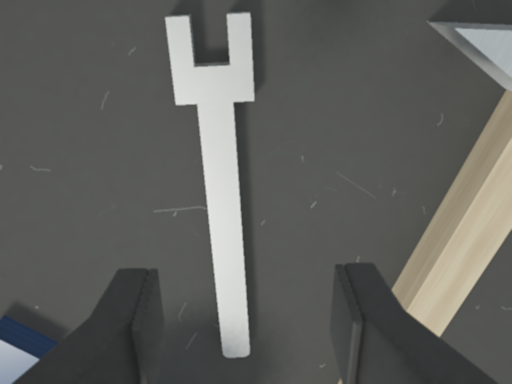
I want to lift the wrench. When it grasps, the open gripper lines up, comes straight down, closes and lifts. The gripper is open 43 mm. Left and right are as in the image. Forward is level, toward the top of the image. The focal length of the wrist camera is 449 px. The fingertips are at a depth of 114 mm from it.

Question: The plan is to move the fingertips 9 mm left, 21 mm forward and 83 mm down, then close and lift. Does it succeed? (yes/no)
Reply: yes

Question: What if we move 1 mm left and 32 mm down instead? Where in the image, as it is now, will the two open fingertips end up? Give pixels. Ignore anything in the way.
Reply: [175, 236] and [310, 233]

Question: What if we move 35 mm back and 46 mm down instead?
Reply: [189, 296] and [303, 293]

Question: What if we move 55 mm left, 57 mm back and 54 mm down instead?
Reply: [63, 329] and [167, 327]

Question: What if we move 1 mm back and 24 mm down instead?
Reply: [174, 254] and [316, 251]

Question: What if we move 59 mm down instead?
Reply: [187, 198] and [302, 196]

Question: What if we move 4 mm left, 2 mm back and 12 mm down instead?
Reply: [156, 281] and [310, 277]
